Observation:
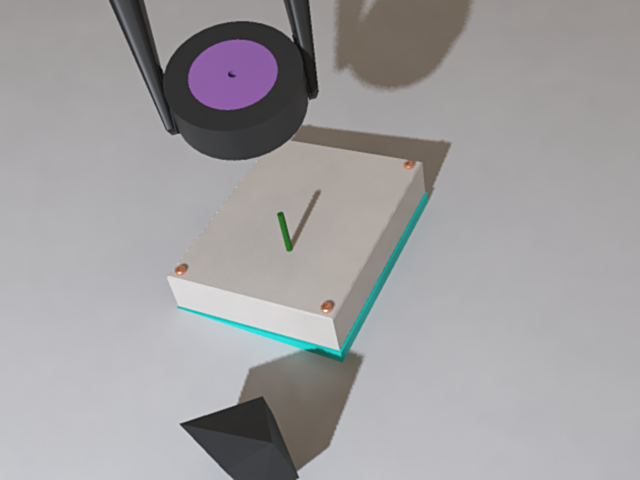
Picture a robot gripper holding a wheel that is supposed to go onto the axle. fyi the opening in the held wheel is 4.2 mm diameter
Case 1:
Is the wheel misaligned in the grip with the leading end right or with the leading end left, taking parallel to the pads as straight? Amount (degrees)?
0°
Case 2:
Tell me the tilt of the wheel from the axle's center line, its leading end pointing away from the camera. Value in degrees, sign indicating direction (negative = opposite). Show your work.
Leading end at (241, 106)
20 mm back along its center line: (233, 76)
If it were straight, that would be at (231, 67)
The difference has a component of 7.4 px toward the camera
At about 1.23 px/mm, that's 7.4 / 1.23 = 6.0 mm
Its tail end leans asin(6.0 / 20) = 17° that way, so its leading end points away from the camera
Answer: 17
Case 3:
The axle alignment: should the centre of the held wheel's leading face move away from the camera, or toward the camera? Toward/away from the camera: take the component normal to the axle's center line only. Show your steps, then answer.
Leading end at (241, 106), axle at (280, 214)
Gap along the axis ≈ 61.3 mm
Pushed straight on, it lands at (269, 208)
Its miss has a component of 7.7 px away from the camera
Scale that way ≈ 1.33 px/mm
Offset = 7.7 / 1.33 = 5.8 mm
Answer: Toward
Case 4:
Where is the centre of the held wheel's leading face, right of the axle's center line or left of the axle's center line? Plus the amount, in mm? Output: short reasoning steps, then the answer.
Leading end at (241, 106), axle at (280, 214)
Gap along the axis ≈ 61.3 mm
Pushed straight on, it lands at (269, 208)
Its miss has a component of 9.1 px left
Scale that way ≈ 2.05 px/mm
Offset = 9.1 / 2.05 = 4.4 mm
Answer: Left, 4.4 mm
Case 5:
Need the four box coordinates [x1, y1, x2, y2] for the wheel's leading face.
[175, 54, 308, 161]
